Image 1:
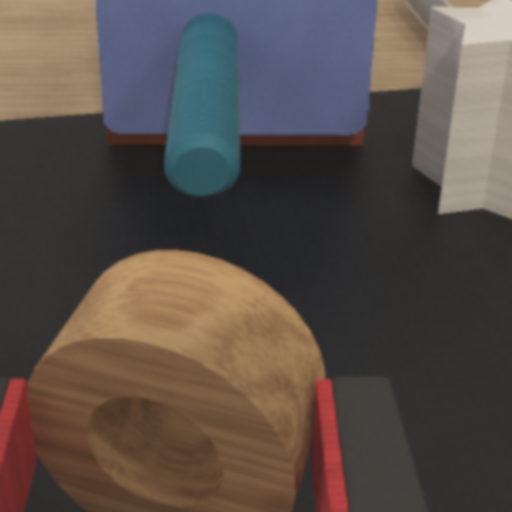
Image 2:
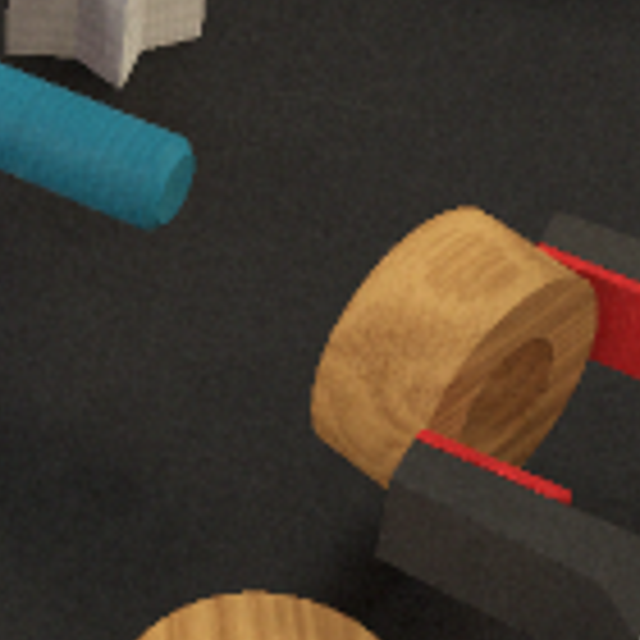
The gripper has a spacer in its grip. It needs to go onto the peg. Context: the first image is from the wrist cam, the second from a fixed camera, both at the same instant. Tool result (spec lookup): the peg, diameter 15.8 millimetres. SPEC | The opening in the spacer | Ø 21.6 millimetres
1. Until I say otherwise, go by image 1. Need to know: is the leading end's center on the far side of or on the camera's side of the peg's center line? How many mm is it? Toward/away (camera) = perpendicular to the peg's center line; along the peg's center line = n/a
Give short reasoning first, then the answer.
Image 1: leading end at (200, 355), peg at (201, 171)
Image 2: leading end at (406, 327), peg at (176, 188)
Let g be the gap along the axis, d the offset away from image 1's camera, and s the offset to the right in image 1
s ≈ 1.5 mm
In image 1 it looks 30.5 mm out along the axis: 0.56 g + 0.83 d - 0.01 s = 30.5
In image 2 it looks 40.9 mm out along the axis: 0.95 g + 0.21 d + 0.24 s = 40.9
Solving: g = 40.6 mm, d = 9.4 mm
=> 9.4 mm to the far side

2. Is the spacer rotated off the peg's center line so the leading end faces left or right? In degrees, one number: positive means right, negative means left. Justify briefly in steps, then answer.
Leading end at (200, 355)
20 mm back along its center line: (154, 451)
If it were straight, that would be at (195, 458)
The difference has a component of 41.4 px left
At about 6.81 px/mm, that's 41.4 / 6.81 = 6.1 mm
Its rear end leans asin(6.1 / 20) = 18° that way, so its leading end points right
=> +18

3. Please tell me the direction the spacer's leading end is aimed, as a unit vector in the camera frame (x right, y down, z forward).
[0.30, -0.41, 0.86]

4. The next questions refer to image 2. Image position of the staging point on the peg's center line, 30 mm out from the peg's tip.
(348, 259)

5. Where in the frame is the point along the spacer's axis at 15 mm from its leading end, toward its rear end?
(480, 380)

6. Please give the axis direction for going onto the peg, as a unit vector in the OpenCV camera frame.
[-0.89, -0.33, 0.31]

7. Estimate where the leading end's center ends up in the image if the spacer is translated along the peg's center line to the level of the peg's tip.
(174, 230)

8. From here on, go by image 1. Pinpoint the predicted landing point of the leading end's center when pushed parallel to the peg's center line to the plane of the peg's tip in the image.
(206, 209)

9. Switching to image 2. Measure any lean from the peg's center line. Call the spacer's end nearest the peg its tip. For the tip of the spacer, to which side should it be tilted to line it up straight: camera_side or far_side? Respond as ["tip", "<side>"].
["tip", "camera_side"]

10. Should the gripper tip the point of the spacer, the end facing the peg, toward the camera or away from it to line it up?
Toward the camera
